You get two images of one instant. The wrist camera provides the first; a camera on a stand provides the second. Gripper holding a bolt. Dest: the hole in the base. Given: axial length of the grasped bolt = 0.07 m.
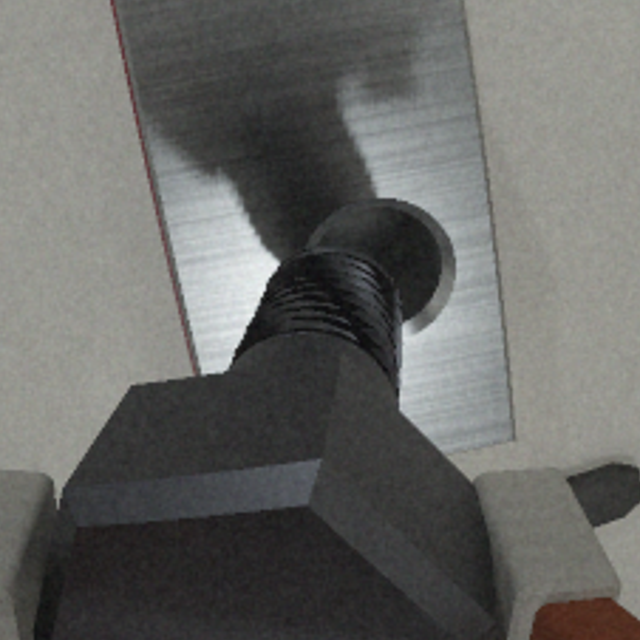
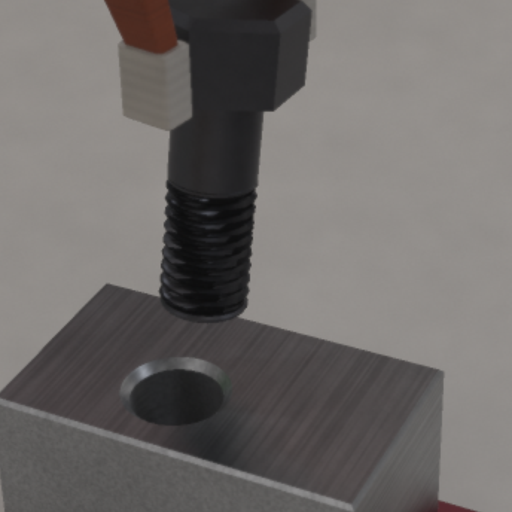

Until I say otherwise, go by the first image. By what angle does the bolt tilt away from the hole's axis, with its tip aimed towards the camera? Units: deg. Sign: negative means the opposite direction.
-3.0
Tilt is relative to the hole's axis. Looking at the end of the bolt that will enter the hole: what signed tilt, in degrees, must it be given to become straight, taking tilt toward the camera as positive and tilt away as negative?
3.0°
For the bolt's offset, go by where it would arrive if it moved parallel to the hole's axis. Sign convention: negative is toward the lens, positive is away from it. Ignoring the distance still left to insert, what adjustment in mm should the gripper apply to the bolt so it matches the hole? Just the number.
4.1
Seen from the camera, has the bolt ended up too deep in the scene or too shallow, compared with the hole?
Too shallow
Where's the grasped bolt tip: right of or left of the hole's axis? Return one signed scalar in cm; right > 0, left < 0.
-0.81
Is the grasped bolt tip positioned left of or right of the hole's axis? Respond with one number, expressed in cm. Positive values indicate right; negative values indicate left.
-0.81
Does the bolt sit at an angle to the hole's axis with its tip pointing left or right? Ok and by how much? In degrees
8.6° right
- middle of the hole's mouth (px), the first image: [378, 273]
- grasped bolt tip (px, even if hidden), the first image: [332, 310]
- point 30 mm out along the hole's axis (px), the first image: [406, 353]
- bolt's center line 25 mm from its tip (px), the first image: [312, 391]
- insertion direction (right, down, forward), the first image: [0.00, -0.21, 0.98]
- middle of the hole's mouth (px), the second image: [176, 390]
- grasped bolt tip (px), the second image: [203, 303]
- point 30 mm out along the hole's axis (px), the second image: [169, 278]
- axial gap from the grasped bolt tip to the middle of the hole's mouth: 1.91 cm
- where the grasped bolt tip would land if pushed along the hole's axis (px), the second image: [206, 373]
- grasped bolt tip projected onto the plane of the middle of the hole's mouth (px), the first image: [323, 264]
